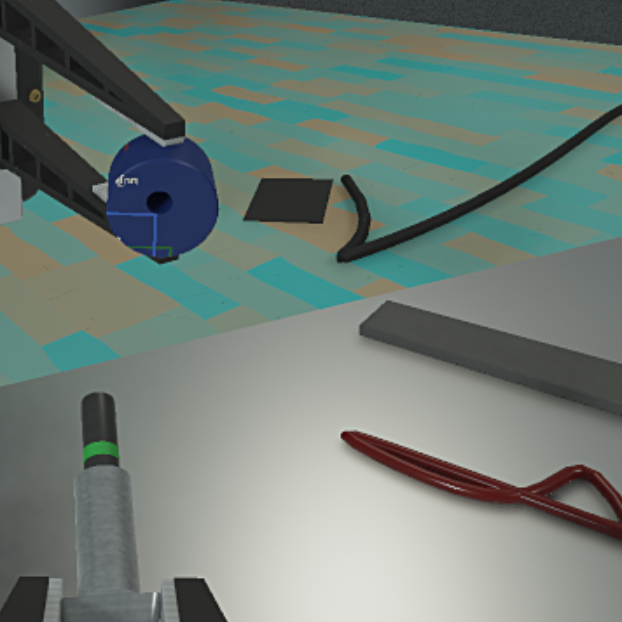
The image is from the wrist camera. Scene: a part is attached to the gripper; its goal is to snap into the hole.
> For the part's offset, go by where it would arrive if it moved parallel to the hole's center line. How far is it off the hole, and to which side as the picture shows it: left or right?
11.6 mm to the left

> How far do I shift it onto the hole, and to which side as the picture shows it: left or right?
11.6 mm to the right

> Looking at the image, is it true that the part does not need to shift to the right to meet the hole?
No

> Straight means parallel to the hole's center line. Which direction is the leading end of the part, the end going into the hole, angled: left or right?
left

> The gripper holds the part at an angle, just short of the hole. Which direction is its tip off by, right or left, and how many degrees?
Left, 5 degrees

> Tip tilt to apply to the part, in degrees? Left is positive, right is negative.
-5°

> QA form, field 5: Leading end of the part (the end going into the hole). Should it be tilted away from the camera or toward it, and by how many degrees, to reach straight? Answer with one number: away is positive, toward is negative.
15°

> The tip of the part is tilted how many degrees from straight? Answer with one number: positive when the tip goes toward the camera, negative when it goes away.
+15°

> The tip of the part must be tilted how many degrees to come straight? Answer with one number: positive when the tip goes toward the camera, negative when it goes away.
-15°
